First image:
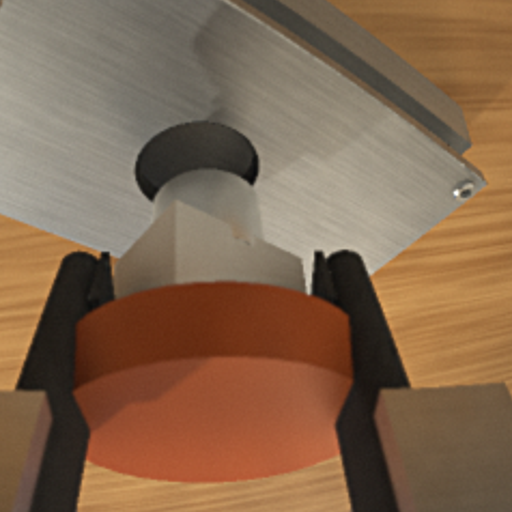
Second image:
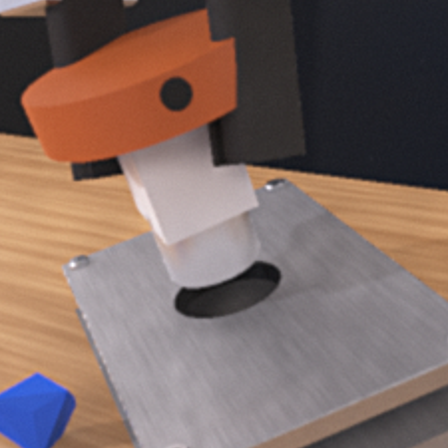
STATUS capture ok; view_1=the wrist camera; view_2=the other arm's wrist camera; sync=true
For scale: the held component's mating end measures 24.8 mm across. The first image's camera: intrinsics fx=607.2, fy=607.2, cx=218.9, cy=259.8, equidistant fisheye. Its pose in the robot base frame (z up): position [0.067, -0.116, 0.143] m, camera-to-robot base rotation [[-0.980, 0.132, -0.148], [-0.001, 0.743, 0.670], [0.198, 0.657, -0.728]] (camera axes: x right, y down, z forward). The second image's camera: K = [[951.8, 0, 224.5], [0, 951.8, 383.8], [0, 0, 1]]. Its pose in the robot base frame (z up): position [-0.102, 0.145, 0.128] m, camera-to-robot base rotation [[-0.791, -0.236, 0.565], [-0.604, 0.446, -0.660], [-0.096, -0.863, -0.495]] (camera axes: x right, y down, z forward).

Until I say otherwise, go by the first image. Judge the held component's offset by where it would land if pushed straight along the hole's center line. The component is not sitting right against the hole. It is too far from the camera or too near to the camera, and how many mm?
Too far from the camera, by 3 mm.
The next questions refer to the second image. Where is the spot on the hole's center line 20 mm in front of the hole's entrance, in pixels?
(206, 221)
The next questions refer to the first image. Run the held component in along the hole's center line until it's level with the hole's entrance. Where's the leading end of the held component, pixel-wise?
(203, 178)
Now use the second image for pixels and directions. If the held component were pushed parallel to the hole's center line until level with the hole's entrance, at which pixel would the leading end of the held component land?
(225, 294)
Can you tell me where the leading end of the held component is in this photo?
(216, 263)
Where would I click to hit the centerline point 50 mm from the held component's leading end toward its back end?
(147, 78)
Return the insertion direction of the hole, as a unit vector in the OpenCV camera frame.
[0.27, 0.81, 0.53]
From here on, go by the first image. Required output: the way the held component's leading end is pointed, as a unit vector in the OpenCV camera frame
[-0.04, -0.78, 0.62]
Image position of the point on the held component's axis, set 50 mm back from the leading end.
(214, 405)
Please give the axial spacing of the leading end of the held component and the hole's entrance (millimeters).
9 mm
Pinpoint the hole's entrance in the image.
(197, 171)
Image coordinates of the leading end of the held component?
(206, 205)
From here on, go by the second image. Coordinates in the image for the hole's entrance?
(227, 288)
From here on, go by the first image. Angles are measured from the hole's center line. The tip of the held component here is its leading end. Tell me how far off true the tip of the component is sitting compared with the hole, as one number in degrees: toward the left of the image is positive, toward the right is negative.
-3°
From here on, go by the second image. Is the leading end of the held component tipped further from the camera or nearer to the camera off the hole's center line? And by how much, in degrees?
nearer, 1 deg
